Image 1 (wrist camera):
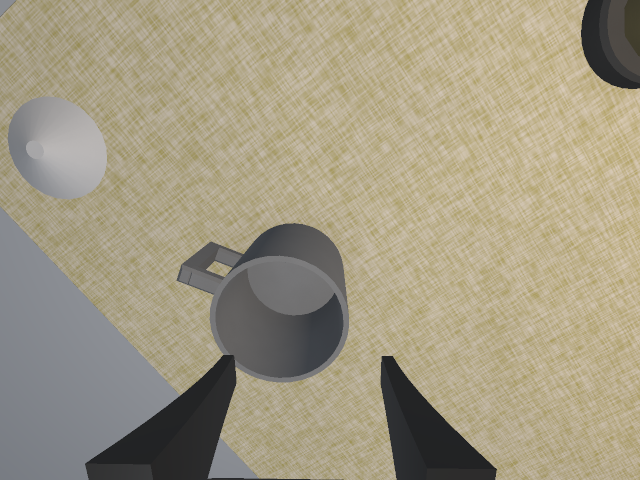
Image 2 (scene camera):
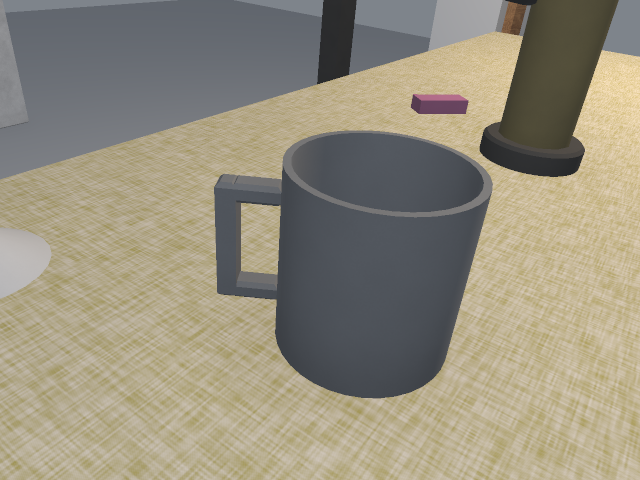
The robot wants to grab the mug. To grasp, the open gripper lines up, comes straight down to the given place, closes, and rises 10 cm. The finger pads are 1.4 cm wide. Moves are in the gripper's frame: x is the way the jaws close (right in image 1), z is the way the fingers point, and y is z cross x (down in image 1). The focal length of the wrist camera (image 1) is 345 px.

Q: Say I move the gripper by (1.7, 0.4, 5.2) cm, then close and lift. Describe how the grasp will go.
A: The fingers miss it, and close on air.

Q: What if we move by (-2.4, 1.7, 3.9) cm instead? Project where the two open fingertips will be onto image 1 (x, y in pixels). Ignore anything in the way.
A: (213, 350) and (325, 351)

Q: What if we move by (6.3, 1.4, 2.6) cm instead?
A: (375, 361) and (499, 362)

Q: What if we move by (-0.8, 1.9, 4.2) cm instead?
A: (243, 351) and (353, 351)

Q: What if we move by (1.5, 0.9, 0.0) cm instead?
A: (270, 387) and (414, 388)

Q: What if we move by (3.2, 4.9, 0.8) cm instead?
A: (312, 446) and (441, 448)

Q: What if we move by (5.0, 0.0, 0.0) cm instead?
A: (352, 369) and (500, 369)

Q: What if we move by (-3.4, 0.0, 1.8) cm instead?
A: (175, 345) and (304, 345)

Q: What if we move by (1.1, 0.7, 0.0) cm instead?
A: (262, 382) and (407, 383)
